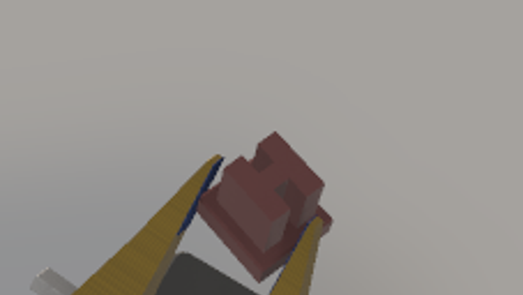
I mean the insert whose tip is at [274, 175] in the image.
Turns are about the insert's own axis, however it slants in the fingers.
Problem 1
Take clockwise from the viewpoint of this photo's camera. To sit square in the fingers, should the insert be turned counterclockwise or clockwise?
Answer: Counterclockwise

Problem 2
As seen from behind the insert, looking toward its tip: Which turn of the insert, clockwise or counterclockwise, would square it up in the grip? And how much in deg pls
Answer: Clockwise, 17.8°

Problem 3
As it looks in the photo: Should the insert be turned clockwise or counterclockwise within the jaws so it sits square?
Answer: Counterclockwise

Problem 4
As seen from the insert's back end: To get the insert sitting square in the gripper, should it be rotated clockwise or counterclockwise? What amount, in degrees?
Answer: Clockwise, 17.8°
